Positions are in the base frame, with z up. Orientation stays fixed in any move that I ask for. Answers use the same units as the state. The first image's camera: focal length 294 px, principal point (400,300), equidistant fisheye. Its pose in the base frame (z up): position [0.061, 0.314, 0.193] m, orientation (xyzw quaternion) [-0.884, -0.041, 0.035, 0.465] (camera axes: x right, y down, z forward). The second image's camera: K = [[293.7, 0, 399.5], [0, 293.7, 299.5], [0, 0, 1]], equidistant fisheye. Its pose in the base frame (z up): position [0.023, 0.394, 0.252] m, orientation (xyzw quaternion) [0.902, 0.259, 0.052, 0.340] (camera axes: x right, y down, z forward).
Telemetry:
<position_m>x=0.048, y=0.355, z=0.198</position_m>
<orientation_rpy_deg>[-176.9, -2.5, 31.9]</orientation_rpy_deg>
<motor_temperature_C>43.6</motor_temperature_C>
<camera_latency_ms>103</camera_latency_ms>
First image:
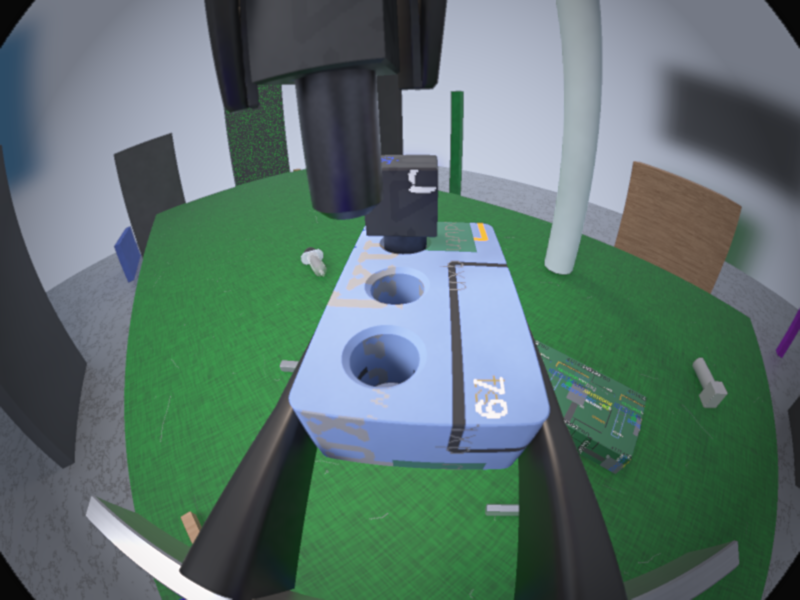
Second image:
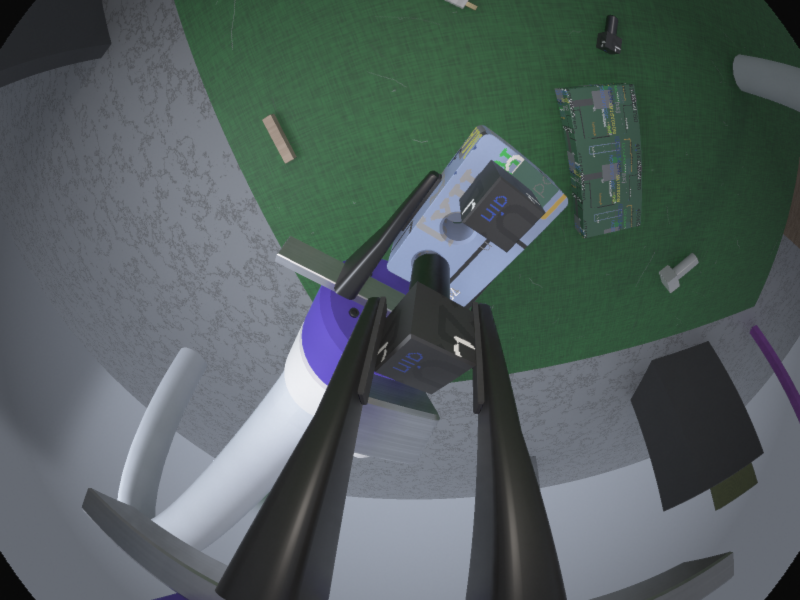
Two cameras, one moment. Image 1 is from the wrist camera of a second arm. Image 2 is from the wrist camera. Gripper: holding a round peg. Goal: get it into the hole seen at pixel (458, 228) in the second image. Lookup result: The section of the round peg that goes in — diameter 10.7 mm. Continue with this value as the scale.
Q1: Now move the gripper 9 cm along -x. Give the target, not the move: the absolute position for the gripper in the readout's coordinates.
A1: x=-0.042, y=0.355, z=0.198

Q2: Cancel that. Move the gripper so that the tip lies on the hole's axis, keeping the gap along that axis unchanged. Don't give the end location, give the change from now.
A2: x=0.006, y=0.007, z=0.001
